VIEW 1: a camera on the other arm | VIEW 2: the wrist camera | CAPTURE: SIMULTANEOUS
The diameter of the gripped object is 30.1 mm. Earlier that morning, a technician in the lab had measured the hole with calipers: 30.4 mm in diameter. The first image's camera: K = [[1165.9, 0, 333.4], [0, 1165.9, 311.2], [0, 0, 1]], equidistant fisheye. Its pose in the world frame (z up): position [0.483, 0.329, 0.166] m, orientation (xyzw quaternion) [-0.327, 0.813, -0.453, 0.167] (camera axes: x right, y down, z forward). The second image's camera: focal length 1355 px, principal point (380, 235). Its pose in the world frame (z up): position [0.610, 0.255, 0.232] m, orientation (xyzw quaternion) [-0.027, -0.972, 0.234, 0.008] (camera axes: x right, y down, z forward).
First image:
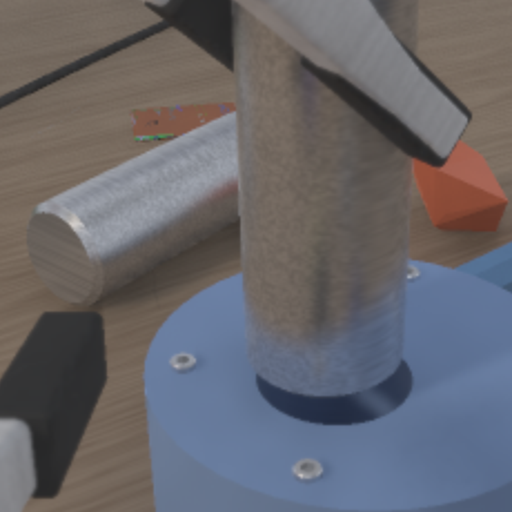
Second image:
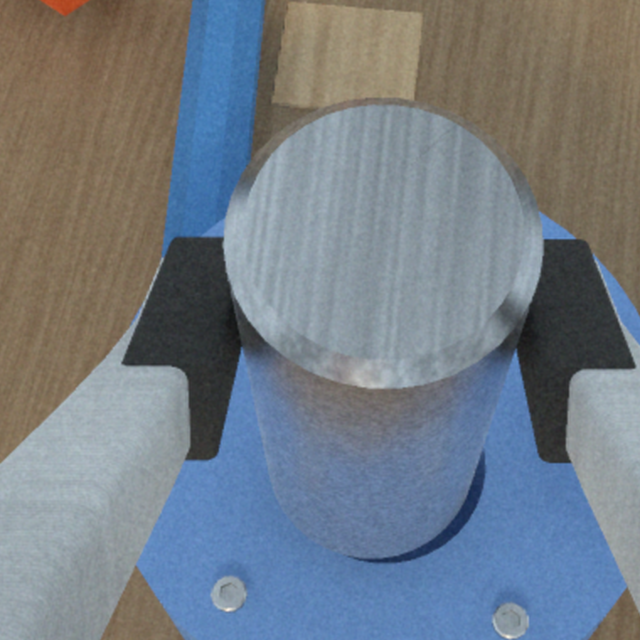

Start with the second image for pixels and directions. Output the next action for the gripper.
Swing the gripped object's upper end 3° away from the camera, pivoting on its lower end. Move the gripped object 2 mm right and 1 mm away from the camera. Then push it straight in.
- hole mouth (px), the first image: (334, 377)
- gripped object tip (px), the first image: (324, 355)
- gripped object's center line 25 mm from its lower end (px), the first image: (325, 243)
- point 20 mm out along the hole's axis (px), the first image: (337, 288)
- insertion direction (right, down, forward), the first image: [-0.02, 0.84, 0.53]
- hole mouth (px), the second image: (384, 462)
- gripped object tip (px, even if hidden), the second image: (370, 458)
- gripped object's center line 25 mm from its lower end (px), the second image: (373, 407)
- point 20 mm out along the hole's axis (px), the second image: (385, 417)
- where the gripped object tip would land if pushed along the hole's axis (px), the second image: (371, 467)
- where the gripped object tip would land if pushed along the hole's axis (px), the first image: (324, 374)
